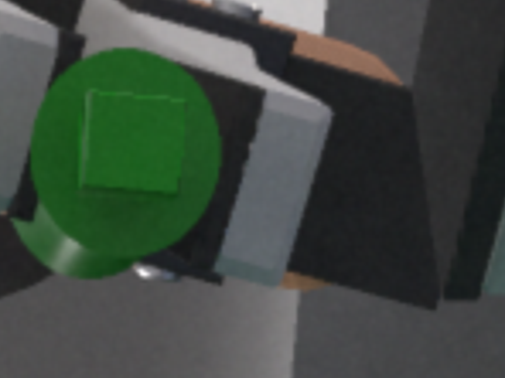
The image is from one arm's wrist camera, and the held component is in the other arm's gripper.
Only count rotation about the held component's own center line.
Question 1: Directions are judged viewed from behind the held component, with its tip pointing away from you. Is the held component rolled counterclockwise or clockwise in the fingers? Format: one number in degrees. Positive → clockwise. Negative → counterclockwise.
9
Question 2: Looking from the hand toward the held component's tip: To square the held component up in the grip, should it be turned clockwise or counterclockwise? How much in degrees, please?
counterclockwise, 9 degrees
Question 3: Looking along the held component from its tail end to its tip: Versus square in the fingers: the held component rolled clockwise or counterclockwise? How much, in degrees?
clockwise, 9 degrees
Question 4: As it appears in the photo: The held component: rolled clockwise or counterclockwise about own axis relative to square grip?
counterclockwise
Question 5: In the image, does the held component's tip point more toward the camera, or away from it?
toward
